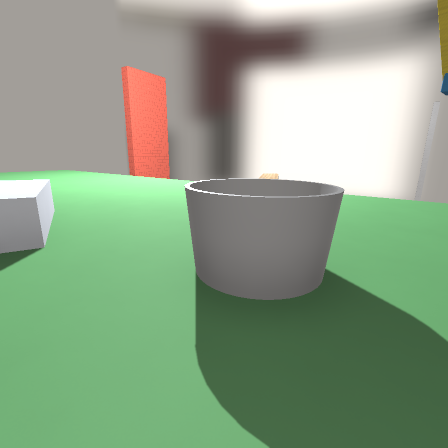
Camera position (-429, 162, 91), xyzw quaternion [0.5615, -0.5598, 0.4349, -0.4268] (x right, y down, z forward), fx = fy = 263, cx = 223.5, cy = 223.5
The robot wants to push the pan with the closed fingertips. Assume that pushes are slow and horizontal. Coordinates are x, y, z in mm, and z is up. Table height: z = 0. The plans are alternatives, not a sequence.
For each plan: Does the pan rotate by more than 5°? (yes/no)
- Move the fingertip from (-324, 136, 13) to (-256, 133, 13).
no
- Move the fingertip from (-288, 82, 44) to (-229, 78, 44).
yes
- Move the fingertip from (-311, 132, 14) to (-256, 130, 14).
no
